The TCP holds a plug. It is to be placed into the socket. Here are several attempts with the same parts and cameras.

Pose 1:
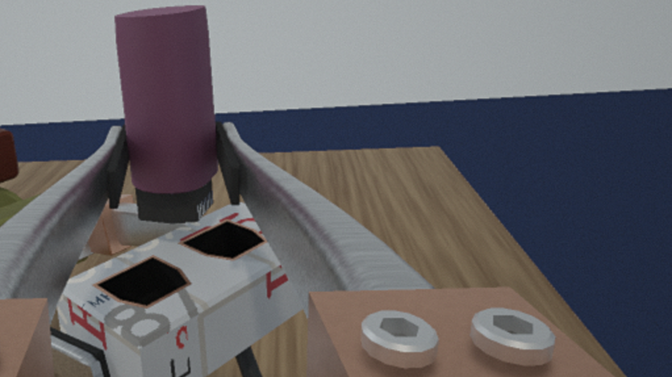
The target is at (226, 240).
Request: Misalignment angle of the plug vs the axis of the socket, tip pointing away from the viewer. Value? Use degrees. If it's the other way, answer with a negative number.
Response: 0
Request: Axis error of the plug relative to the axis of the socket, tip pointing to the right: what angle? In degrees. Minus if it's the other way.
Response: 0
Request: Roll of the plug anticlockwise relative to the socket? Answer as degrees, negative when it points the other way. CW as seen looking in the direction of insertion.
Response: 25
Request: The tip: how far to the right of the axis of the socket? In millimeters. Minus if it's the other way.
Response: -11.2
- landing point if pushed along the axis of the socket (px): (181, 236)
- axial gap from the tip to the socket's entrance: 7.2 mm

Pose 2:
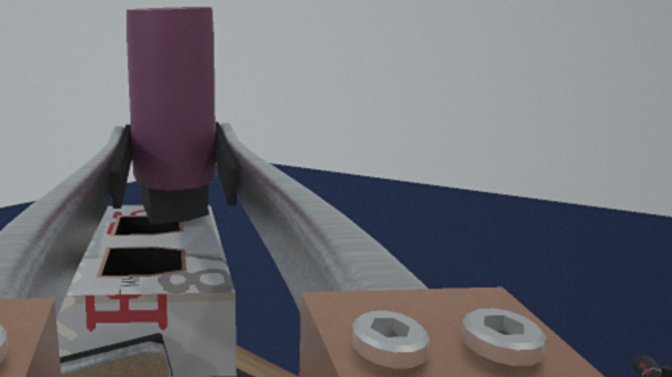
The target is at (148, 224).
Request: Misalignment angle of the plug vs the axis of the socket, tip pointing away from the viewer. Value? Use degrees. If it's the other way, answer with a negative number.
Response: 7
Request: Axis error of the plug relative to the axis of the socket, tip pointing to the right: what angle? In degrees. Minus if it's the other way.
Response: 0
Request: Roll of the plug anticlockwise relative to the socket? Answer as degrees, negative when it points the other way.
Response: 11
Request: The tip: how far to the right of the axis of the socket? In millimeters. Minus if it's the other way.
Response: 6.5
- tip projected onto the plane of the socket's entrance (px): (174, 218)
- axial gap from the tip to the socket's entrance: 2.0 mm

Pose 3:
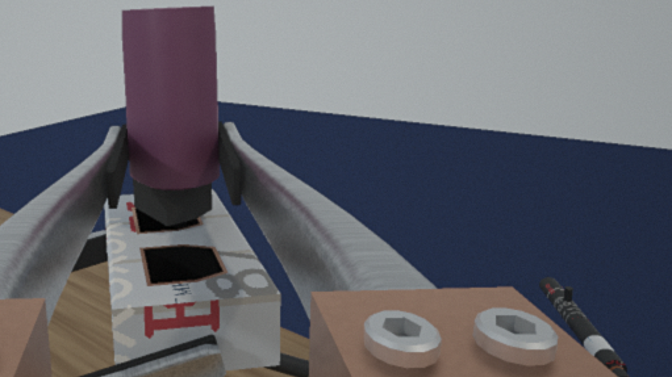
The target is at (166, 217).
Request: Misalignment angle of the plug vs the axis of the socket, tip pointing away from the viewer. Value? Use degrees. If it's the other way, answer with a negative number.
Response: 0
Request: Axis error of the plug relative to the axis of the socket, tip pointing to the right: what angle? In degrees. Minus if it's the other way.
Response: 1
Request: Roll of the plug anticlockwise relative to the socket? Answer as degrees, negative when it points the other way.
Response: 24
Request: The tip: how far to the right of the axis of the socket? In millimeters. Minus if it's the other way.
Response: 2.2
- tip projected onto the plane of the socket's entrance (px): (175, 219)
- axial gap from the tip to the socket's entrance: 2.3 mm

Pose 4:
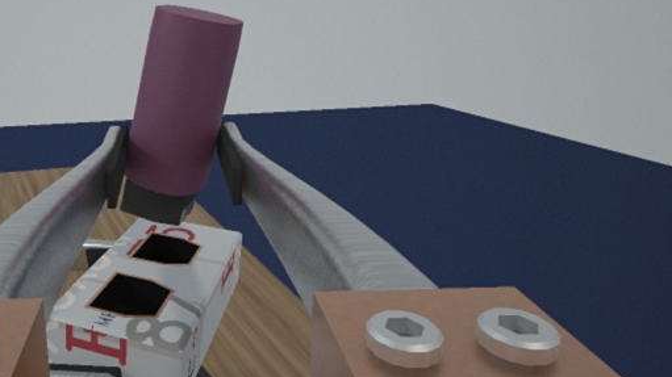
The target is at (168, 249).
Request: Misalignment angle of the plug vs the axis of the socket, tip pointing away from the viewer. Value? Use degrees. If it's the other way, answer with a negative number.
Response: 3
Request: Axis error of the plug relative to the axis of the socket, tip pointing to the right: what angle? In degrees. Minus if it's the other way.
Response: -8
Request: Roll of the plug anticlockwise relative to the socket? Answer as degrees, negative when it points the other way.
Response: -1
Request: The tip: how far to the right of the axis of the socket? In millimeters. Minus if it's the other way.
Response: -3.0
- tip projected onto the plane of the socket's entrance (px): (156, 262)
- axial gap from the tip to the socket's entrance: 14.8 mm

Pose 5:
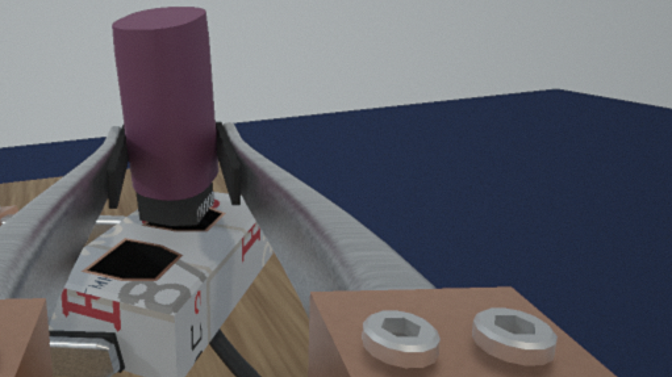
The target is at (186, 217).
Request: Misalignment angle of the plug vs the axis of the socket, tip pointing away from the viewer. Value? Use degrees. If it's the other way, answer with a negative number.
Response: 9
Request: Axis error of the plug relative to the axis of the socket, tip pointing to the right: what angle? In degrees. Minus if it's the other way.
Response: 3
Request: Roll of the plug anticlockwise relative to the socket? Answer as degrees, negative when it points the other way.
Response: 1
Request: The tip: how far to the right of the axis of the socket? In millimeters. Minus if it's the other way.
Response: -1.8
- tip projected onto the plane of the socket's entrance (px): (179, 216)
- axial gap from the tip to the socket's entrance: 1.9 mm
